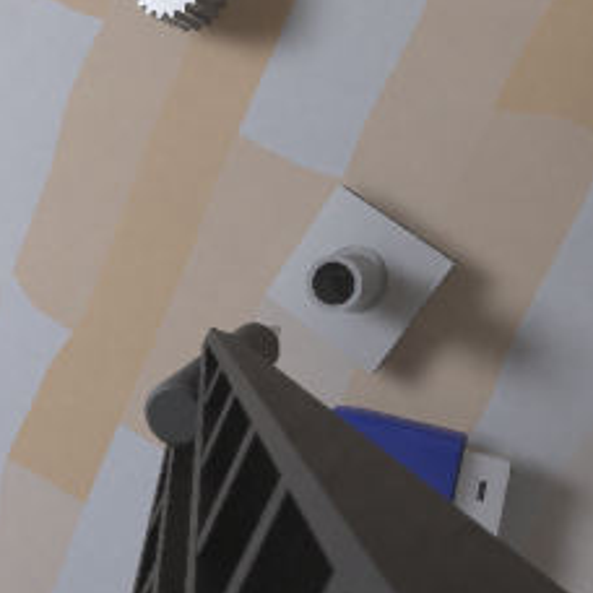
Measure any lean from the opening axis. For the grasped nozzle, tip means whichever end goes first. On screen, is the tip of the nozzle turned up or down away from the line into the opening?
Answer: up
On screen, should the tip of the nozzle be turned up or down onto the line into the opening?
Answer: down
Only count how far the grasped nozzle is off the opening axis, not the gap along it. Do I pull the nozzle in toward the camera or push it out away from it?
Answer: Pull it in toward the camera, 14 mm.
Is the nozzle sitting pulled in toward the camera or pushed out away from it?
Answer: Pushed out away from the camera, 14 mm.
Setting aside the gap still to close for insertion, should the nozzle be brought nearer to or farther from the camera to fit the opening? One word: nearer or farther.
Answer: nearer
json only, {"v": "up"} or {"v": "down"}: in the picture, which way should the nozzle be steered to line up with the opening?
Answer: {"v": "up"}
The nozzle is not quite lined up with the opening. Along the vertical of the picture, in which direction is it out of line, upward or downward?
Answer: Downward
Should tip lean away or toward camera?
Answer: toward
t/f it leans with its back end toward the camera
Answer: true
